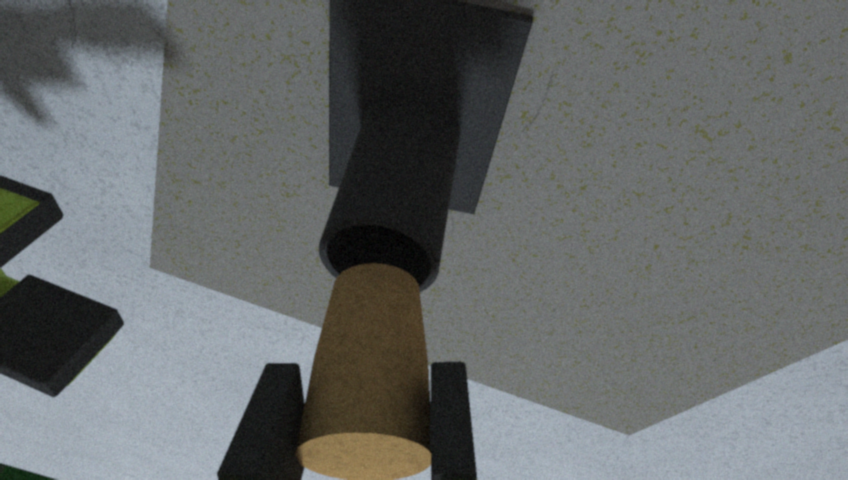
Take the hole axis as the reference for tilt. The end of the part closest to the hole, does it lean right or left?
It leans left.
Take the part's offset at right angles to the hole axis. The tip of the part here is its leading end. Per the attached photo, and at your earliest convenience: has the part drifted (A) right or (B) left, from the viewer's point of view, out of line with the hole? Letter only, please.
A
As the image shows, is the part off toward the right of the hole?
Yes
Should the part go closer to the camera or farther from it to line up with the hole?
Closer
